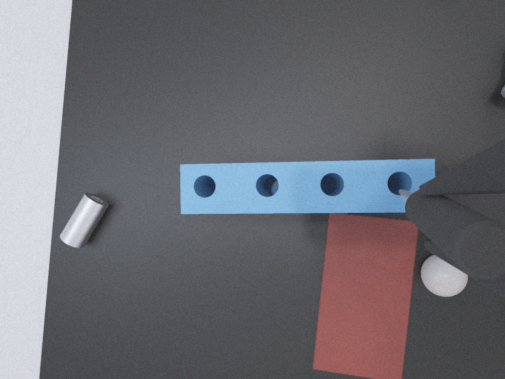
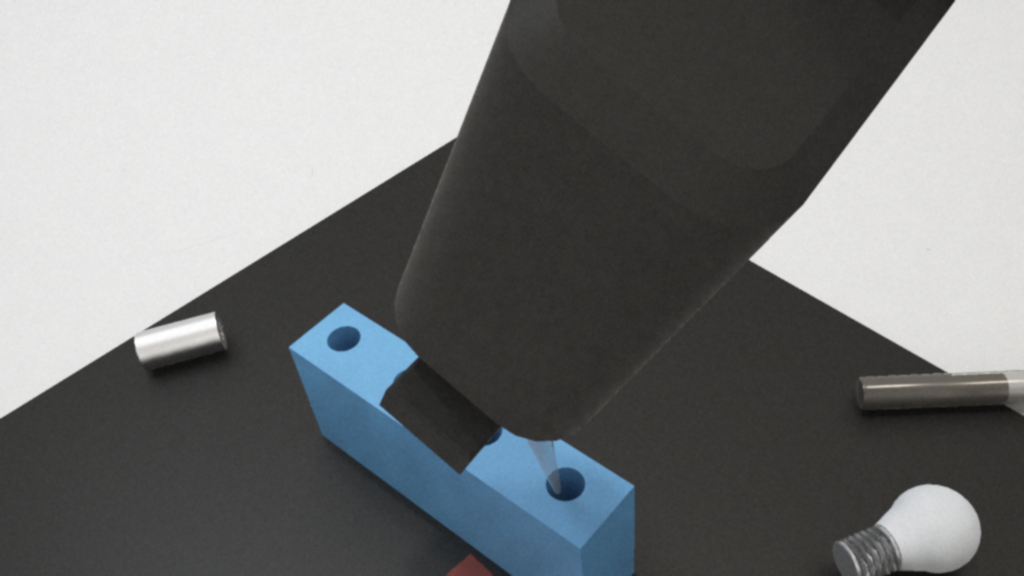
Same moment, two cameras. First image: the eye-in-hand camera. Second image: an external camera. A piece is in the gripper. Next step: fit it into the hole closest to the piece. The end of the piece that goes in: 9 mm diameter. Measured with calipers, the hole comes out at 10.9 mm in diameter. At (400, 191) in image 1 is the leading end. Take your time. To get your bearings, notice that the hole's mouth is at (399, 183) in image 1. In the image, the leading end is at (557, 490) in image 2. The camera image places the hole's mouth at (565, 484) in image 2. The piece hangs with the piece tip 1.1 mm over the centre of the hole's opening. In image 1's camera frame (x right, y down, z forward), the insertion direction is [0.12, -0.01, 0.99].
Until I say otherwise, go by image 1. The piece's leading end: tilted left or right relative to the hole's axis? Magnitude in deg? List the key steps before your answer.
Leading end at (400, 191)
50 mm back along its center line: (430, 211)
If it were straight, that would be at (437, 192)
The difference has a component of 7.3 px left
At about 3.18 px/mm, that's 7.3 / 3.18 = 2.3 mm
Its rear end leans asin(2.3 / 50) = 3° that way, so its leading end points right
Answer: right, 3 deg

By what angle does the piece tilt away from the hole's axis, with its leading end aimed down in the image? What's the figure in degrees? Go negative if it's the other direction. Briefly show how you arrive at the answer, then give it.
Leading end at (400, 191)
50 mm back along its center line: (430, 211)
If it were straight, that would be at (437, 192)
The difference has a component of 18.7 px down in the image
At about 3.04 px/mm, that's 18.7 / 3.04 = 6.2 mm
Its rear end leans asin(6.2 / 50) = 7° that way, so its leading end points up in the image
Answer: -7

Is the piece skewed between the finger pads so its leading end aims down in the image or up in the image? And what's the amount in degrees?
up, 7 deg

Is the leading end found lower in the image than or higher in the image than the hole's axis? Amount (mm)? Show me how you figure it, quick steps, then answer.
Leading end at (400, 191), hole at (399, 183)
Gap along the axis ≈ 1.1 mm
Pushed straight in, it lands at (400, 191)
Its miss has a component of 7.7 px down in the image
Scale that way ≈ 2.21 px/mm
Offset = 7.7 / 2.21 = 3.5 mm
Answer: lower, 3.5 mm
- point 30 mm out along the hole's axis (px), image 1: (418, 182)
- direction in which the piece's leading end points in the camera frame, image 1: [0.16, -0.13, 0.98]
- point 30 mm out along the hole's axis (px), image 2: (559, 417)
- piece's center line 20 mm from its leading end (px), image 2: (544, 452)
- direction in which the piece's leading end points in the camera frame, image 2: [0.20, 0.64, 0.74]
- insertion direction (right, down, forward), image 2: [0.08, 0.70, 0.71]
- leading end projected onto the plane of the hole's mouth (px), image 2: (558, 493)

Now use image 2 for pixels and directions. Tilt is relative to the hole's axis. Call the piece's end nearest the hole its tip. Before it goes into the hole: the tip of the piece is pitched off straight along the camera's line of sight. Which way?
Away from the lens

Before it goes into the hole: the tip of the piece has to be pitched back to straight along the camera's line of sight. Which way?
Toward the lens
